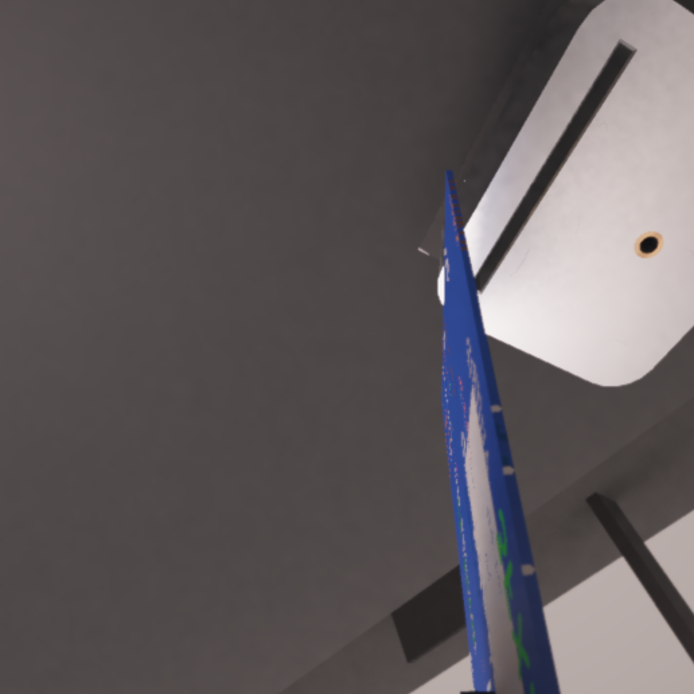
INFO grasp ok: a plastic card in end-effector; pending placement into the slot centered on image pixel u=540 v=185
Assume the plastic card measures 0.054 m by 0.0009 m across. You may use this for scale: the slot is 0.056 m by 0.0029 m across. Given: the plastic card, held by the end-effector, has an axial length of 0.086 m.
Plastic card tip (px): (445, 311)
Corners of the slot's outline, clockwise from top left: (620, 42), (633, 51), (480, 292), (469, 287)
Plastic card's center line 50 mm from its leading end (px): (486, 604)
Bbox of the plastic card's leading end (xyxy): [441, 178, 451, 398]
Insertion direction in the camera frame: [0.05, -0.58, 0.82]
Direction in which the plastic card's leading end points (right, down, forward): [-0.07, -0.75, 0.66]
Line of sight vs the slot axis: 18°
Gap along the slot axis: 30.7 mm
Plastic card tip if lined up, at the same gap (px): (565, 240)
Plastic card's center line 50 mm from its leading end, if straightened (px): (435, 556)
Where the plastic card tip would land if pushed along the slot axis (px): (448, 244)
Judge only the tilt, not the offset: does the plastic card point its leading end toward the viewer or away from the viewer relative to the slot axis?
Toward
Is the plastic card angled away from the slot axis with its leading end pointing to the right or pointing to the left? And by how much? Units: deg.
Left, 4°
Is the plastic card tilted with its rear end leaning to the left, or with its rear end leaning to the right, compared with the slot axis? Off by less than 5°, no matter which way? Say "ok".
ok
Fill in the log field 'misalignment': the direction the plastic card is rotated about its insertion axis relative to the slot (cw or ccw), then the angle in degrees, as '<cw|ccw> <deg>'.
ccw 27
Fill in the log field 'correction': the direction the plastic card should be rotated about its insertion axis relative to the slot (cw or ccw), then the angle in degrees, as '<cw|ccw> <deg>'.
cw 27
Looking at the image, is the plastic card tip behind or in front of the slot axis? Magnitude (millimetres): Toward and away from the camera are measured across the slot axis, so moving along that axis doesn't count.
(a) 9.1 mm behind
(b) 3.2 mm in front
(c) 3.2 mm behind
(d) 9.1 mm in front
a
